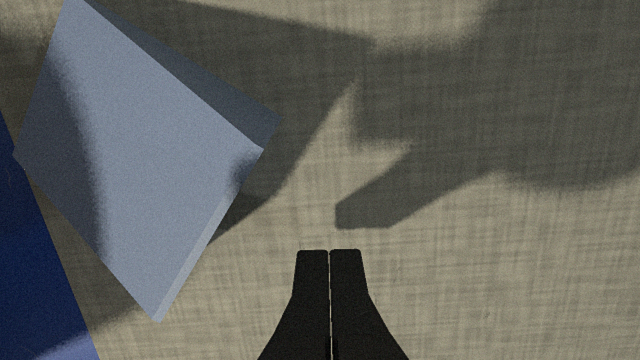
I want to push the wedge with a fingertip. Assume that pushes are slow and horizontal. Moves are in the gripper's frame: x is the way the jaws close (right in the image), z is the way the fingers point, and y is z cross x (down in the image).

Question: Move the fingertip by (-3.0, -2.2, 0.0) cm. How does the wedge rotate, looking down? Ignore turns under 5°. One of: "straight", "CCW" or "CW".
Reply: straight
